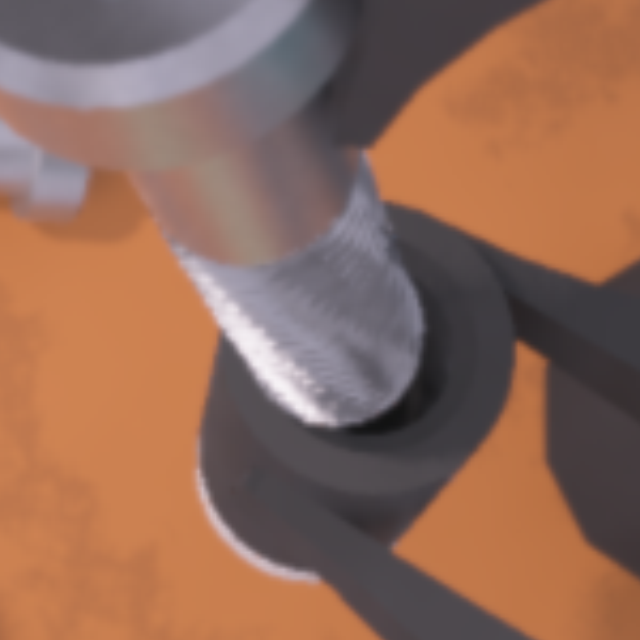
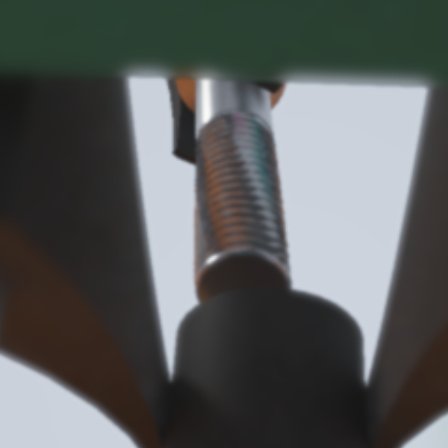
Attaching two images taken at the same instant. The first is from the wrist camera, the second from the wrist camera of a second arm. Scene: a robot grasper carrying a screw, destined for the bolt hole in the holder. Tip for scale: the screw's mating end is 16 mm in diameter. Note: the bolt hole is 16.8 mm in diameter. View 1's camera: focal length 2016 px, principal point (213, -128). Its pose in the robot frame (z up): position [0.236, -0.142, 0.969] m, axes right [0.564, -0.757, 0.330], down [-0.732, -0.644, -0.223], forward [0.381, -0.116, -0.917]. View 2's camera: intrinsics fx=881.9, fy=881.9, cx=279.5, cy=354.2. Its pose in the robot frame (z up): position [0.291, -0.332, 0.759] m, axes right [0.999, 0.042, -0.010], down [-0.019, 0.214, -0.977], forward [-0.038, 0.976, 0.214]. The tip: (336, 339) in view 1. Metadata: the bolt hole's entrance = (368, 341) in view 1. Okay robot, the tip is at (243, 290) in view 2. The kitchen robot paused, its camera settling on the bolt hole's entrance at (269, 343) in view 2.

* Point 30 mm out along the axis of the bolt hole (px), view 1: (412, 252)
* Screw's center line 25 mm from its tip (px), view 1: (292, 248)
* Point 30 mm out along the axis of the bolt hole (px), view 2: (274, 195)
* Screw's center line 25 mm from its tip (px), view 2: (238, 202)
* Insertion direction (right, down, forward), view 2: [-0.02, 0.84, -0.55]
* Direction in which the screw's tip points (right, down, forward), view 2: [0.06, 0.69, -0.72]
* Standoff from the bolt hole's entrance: 11.6 mm
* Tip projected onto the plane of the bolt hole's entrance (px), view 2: (240, 351)
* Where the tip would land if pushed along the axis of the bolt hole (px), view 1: (324, 369)
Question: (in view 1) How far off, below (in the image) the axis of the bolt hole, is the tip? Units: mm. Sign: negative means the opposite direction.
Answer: 2.7
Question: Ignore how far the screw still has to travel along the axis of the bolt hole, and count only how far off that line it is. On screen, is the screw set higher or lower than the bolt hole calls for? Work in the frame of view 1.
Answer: lower
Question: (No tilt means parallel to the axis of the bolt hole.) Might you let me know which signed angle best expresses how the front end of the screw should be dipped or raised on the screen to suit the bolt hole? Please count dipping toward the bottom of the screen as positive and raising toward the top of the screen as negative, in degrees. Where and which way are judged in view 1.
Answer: -3°
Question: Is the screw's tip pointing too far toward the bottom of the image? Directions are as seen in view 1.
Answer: Yes
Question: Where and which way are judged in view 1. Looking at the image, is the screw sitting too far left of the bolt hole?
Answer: Yes
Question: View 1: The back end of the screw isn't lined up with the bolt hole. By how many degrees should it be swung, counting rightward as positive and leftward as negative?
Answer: +14°
